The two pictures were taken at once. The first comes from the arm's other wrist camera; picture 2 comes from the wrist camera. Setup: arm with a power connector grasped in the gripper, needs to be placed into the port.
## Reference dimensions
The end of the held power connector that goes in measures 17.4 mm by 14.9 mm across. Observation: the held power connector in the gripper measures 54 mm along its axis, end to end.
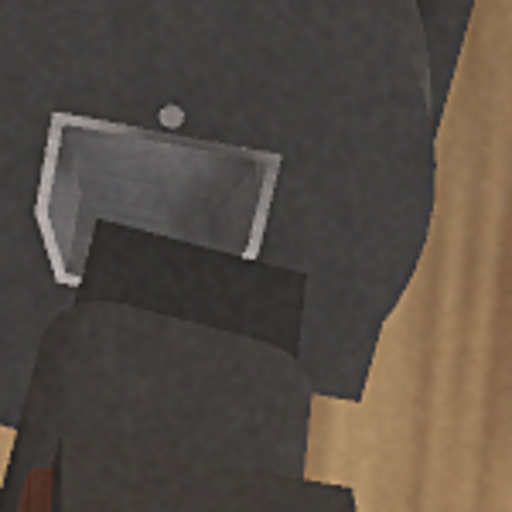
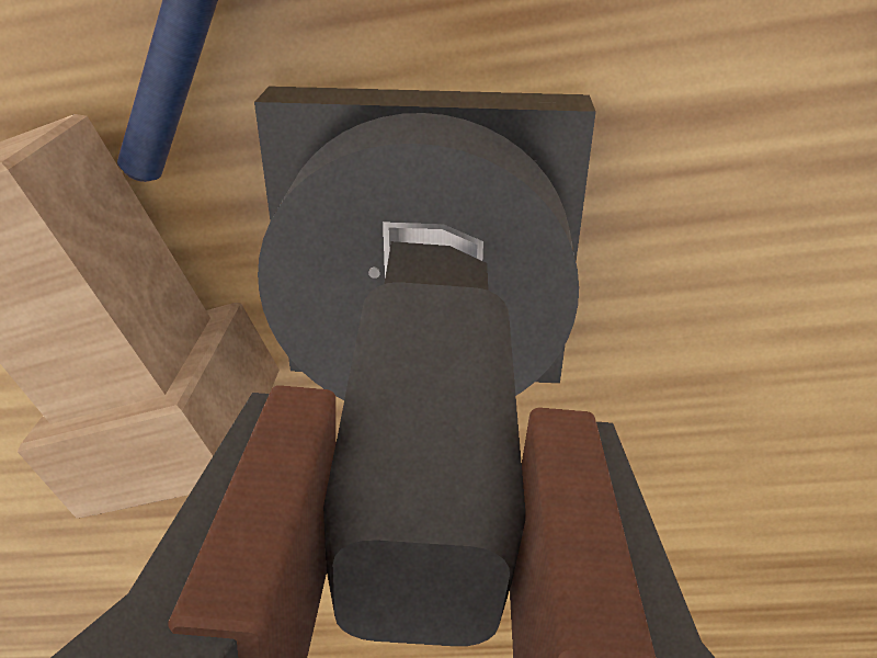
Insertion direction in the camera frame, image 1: [0.08, -0.51, 0.86]
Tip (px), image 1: (180, 315)
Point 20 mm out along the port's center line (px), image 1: (131, 354)
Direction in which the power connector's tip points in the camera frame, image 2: [0.03, -0.60, 0.80]
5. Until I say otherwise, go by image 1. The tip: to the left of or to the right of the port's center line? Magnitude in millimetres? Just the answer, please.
3.5 mm right
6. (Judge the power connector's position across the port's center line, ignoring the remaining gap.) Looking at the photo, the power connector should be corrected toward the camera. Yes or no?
Yes
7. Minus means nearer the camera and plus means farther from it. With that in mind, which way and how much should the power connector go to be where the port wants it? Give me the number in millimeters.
-1.6 mm
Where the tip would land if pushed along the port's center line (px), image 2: (440, 256)
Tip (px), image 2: (436, 291)
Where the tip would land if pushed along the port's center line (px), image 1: (188, 236)
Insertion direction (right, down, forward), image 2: [0.06, -0.56, 0.83]
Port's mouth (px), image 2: (433, 274)
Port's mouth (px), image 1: (150, 216)
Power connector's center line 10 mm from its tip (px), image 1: (166, 391)
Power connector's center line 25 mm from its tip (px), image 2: (430, 397)
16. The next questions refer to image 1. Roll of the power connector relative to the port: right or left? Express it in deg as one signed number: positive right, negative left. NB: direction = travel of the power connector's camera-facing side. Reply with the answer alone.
3.5
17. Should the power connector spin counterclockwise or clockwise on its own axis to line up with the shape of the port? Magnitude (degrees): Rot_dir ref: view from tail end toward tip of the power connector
3.5° counterclockwise
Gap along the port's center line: 11.7 mm
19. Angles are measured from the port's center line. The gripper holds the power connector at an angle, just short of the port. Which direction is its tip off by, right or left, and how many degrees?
Right, 2.8 degrees
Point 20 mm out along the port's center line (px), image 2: (424, 339)
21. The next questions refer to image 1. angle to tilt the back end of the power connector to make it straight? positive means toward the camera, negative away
+1.7°
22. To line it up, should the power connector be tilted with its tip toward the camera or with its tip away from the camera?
Tilt it 1.7° with its tip away from the camera.
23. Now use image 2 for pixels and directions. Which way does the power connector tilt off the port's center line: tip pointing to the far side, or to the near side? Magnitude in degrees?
2.4° to the near side
